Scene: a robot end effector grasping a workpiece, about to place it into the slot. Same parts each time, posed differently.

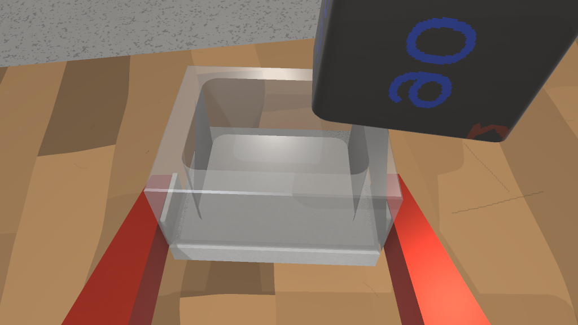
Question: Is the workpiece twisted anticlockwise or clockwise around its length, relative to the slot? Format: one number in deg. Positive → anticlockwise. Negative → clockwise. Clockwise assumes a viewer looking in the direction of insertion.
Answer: -2

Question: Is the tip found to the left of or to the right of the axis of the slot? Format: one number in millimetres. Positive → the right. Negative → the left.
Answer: 26.2

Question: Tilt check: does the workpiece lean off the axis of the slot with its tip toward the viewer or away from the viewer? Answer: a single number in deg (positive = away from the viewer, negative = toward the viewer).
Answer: -5

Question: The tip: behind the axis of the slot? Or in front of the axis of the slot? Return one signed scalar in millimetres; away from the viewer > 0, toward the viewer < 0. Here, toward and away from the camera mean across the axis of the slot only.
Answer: 6.7

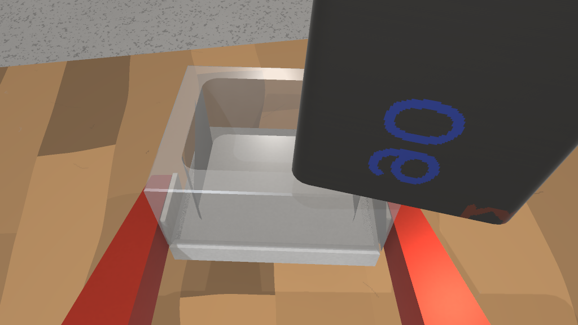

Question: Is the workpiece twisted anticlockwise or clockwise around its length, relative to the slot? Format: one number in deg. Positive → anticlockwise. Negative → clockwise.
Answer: -10

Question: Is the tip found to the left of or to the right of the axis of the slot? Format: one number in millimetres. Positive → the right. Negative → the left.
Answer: 26.5

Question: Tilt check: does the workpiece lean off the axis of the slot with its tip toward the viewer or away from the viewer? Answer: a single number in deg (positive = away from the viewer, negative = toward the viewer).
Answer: -2

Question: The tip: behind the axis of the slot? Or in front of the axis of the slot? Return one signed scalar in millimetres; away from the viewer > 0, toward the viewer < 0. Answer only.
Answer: -8.2

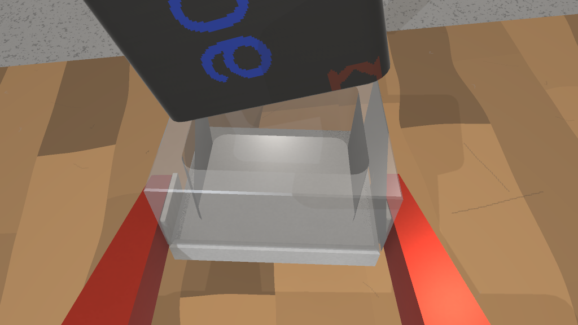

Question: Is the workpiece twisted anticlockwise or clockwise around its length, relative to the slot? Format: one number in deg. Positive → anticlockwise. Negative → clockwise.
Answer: -2

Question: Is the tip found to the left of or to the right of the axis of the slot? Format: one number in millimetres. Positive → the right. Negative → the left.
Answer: -0.1

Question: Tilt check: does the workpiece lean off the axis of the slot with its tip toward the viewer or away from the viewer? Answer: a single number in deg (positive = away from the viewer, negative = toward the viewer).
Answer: 0

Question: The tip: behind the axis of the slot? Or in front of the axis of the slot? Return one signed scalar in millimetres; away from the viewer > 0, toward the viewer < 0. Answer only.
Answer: -2.3

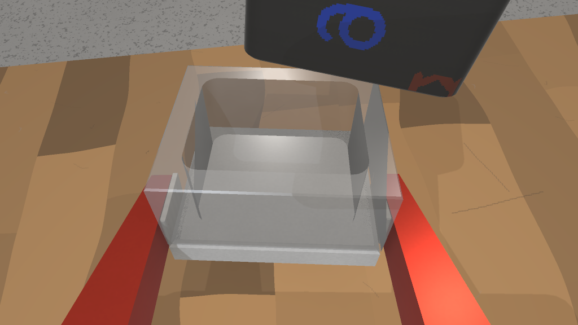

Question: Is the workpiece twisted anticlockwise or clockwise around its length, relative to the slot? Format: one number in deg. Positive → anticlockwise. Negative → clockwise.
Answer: -8

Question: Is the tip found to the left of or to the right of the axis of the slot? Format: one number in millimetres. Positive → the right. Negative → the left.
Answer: 14.9

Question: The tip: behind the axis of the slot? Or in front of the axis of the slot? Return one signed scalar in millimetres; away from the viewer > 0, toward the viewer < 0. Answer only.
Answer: 5.6

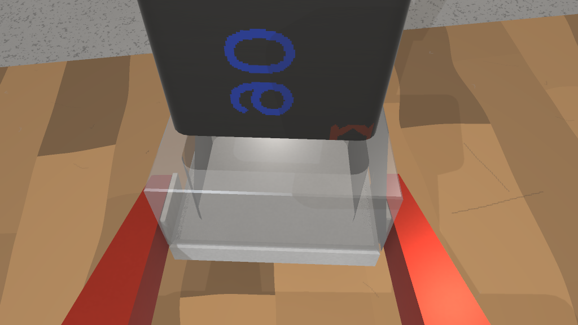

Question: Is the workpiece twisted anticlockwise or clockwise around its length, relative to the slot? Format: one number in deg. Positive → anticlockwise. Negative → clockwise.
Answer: 0

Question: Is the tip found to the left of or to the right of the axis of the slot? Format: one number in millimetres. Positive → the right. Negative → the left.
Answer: 0.0

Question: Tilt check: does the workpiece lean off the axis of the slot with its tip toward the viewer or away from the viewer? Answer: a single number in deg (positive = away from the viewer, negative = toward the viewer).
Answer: 0

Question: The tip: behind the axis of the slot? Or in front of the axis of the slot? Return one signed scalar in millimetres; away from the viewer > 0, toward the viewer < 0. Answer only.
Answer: 0.0

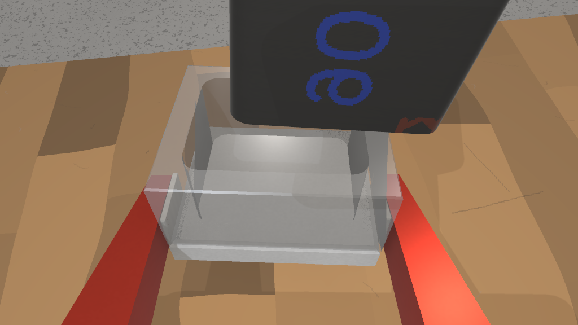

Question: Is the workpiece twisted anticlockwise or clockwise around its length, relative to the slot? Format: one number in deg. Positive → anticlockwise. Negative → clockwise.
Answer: 4

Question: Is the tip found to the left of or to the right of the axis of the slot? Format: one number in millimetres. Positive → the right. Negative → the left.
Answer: 10.7

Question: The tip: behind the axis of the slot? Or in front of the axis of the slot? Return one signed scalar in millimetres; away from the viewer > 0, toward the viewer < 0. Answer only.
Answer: -0.2

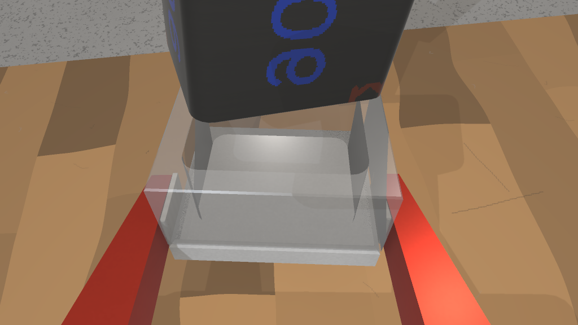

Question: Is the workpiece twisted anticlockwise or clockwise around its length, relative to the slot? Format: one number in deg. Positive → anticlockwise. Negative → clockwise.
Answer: 23

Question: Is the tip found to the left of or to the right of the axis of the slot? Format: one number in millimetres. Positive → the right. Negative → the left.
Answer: -1.2

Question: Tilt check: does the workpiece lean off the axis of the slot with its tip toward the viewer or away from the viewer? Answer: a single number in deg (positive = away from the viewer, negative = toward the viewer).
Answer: -2

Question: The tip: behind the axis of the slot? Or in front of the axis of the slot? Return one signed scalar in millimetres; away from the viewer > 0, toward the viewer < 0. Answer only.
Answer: 2.7

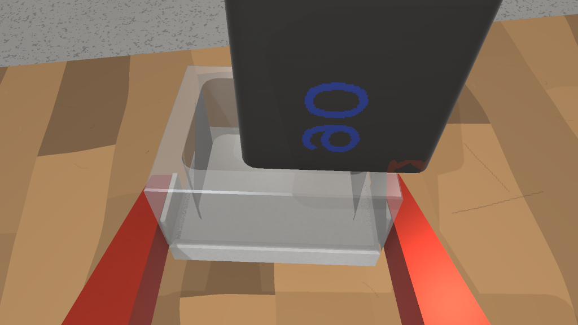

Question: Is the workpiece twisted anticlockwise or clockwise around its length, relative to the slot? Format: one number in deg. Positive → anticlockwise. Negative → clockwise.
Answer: 0

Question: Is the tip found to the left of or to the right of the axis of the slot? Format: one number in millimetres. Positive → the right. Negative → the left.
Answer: 12.5

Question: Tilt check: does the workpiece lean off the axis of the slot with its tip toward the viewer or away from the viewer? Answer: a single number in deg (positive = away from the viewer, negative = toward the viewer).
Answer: 0
